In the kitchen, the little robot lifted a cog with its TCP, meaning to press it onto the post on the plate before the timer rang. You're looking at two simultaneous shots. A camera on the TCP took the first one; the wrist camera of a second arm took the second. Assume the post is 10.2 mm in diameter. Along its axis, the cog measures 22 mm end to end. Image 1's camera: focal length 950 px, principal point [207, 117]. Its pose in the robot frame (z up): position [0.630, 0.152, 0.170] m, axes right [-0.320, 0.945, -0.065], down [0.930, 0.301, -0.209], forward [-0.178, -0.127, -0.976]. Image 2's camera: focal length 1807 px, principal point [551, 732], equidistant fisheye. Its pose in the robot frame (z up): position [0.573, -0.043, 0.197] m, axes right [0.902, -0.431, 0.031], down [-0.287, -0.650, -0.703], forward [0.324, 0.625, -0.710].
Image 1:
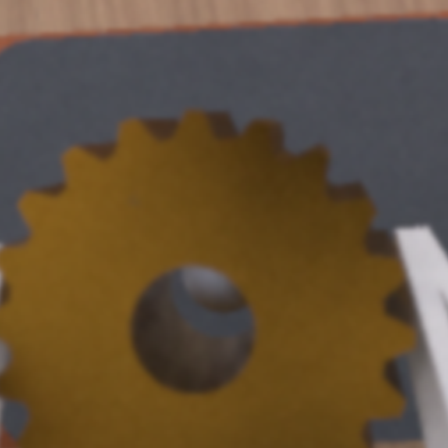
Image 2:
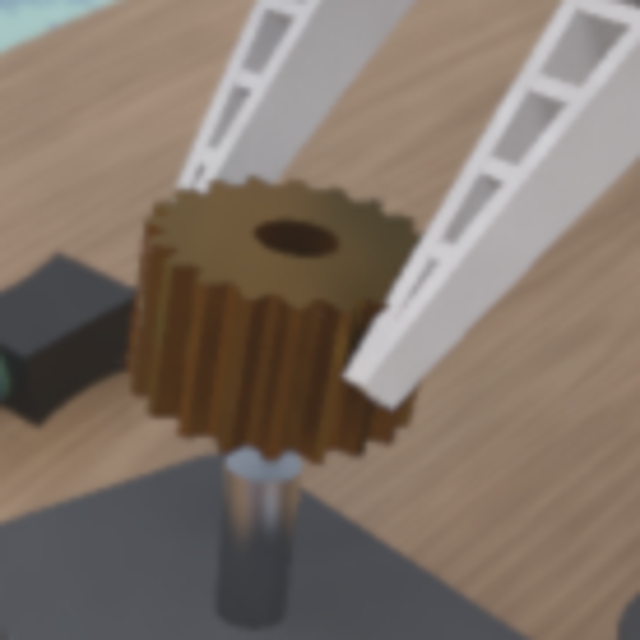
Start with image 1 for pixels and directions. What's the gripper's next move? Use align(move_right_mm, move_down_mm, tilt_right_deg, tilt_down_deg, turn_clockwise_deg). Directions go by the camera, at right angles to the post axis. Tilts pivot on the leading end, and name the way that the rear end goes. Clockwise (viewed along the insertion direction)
align(-0.1, 0.0, 4, -1, 0)
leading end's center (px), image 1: [221, 286]
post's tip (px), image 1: [223, 270]
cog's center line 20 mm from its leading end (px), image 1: [194, 326]
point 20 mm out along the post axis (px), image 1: [216, 300]
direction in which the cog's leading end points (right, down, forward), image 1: [0.13, 0.00, 0.99]
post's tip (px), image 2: [264, 462]
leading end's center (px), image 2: [271, 386]
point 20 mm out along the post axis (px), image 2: [277, 328]
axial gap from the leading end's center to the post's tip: 11.6 mm
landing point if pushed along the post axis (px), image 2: [263, 462]
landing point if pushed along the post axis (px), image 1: [225, 271]
